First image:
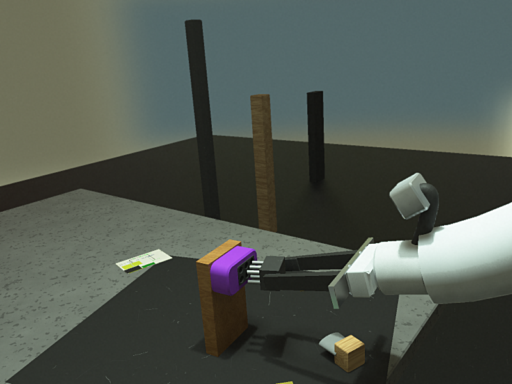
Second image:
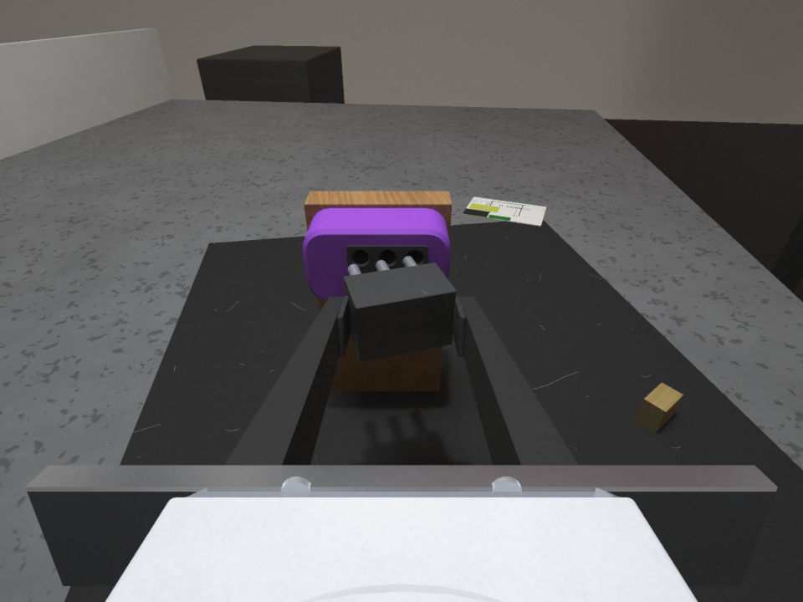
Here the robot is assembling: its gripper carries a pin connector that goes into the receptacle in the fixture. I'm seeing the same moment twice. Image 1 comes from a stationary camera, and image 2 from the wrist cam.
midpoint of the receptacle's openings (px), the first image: (246, 270)
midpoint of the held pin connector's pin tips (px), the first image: (250, 272)
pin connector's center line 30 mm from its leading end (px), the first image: (275, 273)
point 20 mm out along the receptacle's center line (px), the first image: (261, 273)
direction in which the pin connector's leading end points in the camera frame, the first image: [-0.97, 0.00, 0.25]
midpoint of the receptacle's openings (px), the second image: (387, 270)
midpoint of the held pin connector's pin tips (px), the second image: (381, 277)
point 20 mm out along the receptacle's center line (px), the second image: (386, 294)
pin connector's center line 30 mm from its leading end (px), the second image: (401, 315)
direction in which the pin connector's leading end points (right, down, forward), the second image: [-0.29, -0.53, 0.80]
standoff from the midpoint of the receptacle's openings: 6.6 mm
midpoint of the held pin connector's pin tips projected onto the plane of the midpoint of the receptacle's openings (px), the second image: (381, 269)
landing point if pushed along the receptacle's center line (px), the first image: (245, 270)

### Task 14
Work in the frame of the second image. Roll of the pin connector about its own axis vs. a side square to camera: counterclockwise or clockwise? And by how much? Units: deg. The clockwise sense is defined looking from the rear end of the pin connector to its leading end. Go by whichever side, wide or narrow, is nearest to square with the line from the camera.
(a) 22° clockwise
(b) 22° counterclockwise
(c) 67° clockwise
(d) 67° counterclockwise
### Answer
a

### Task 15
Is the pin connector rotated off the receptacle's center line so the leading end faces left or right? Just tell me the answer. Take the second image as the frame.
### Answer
left

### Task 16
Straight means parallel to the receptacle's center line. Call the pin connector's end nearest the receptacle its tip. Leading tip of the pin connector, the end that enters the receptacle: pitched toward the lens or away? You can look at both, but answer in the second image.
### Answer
Away

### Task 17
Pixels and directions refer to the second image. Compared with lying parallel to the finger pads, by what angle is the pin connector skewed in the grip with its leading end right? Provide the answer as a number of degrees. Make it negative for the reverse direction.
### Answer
-17

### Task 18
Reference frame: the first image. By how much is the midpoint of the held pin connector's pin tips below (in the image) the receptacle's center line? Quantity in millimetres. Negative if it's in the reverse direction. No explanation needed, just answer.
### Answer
1.1

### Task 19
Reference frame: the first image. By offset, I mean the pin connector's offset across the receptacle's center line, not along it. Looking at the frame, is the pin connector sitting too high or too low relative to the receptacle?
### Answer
Too low
